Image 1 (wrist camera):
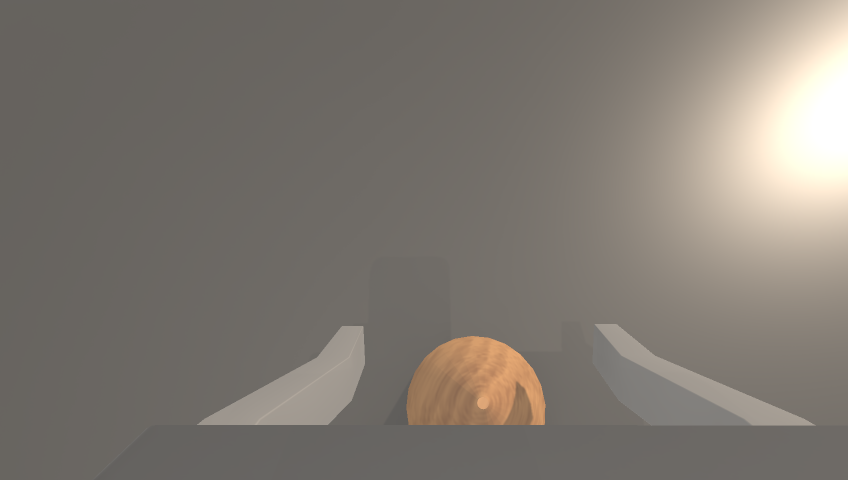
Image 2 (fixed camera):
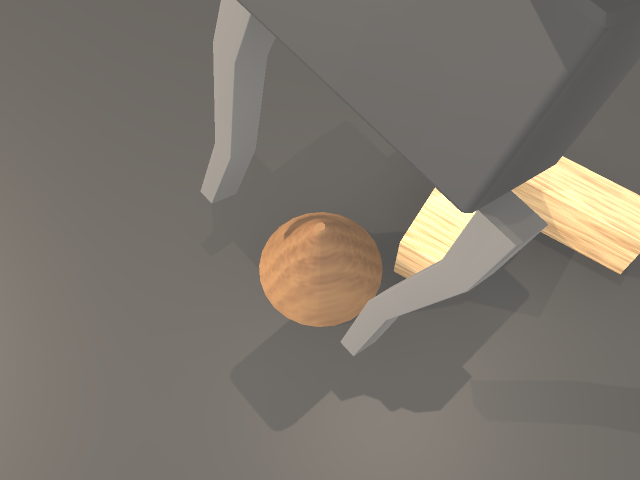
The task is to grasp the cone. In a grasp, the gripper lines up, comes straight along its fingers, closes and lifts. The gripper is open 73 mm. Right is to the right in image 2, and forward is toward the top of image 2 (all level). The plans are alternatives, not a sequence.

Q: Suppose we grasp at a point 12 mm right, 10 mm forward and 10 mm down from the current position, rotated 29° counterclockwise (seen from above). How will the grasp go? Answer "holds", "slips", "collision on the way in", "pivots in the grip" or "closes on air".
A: collision on the way in

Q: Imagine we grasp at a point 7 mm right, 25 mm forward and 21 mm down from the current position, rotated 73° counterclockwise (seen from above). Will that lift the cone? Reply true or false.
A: false

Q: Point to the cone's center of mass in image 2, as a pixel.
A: [320, 257]

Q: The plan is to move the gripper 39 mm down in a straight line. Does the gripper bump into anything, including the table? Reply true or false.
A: true
